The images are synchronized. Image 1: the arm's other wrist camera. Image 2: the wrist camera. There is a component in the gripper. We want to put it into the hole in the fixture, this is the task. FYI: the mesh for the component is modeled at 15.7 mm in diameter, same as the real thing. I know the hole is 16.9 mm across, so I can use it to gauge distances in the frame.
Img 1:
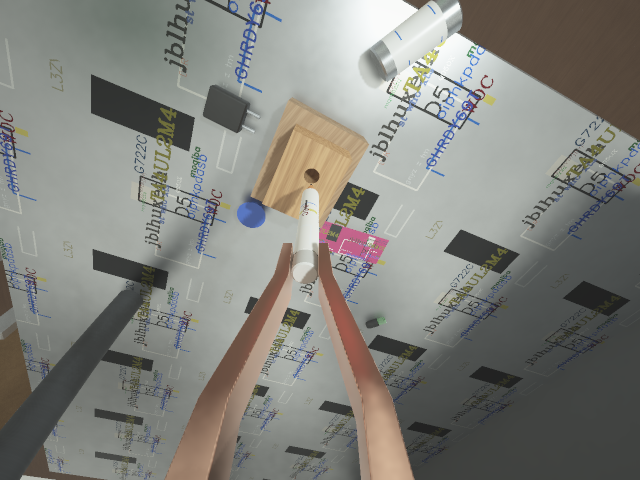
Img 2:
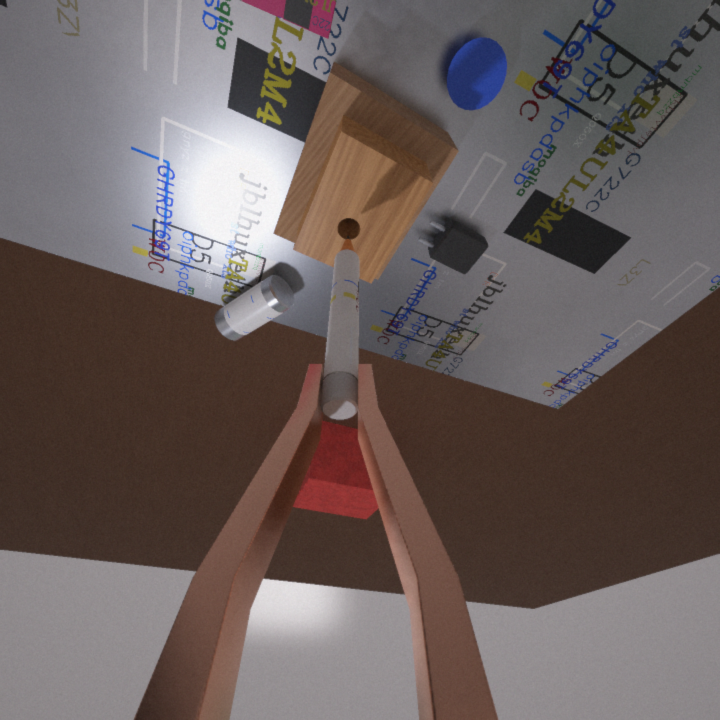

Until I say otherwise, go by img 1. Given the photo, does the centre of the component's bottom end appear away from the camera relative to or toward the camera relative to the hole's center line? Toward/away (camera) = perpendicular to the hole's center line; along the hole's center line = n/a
away
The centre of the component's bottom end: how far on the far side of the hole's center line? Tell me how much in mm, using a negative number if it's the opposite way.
3
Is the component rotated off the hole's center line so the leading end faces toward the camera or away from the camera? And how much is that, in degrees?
0.2° away
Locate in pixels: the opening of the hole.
(311, 176)
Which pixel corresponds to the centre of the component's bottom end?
(311, 184)
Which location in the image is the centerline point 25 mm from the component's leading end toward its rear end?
(310, 193)
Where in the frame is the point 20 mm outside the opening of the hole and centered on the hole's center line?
(311, 182)
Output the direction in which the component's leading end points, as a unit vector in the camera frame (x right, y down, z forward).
[0.00, -0.52, 0.86]
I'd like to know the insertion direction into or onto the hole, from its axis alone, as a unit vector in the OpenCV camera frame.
[0.00, -0.52, 0.85]
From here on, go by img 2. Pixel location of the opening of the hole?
(348, 229)
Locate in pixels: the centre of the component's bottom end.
(348, 236)
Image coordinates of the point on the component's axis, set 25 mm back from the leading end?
(347, 255)
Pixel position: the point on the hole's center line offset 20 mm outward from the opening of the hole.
(348, 242)
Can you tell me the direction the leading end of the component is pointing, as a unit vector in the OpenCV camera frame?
[0.00, -0.72, 0.70]
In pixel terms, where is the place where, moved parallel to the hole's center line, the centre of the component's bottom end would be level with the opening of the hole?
(348, 224)
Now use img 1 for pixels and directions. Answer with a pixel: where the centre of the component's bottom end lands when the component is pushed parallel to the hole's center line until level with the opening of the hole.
(311, 179)
